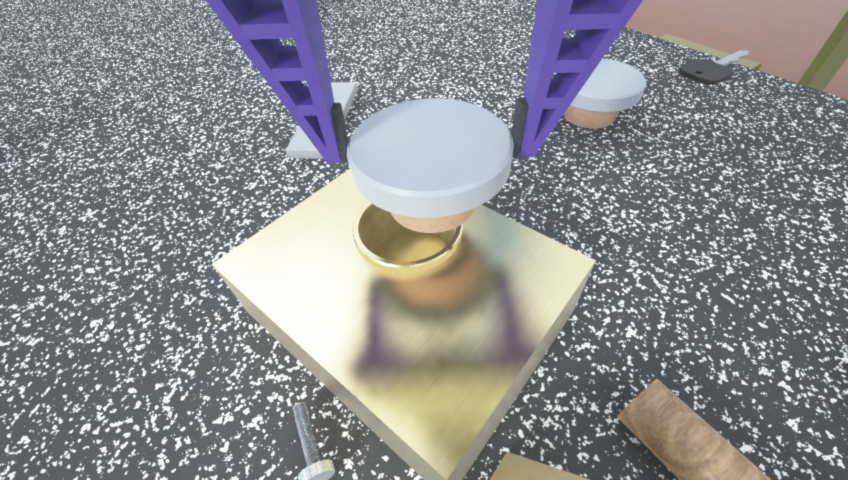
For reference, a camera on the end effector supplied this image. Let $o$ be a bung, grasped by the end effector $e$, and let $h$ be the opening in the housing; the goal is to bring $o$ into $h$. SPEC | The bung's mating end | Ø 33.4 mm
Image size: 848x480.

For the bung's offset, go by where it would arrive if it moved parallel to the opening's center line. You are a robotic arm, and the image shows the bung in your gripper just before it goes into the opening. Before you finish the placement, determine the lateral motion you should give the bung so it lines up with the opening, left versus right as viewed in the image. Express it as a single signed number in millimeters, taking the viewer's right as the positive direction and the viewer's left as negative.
-8.9 mm

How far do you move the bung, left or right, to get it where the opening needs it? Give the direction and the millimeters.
8.9 mm left
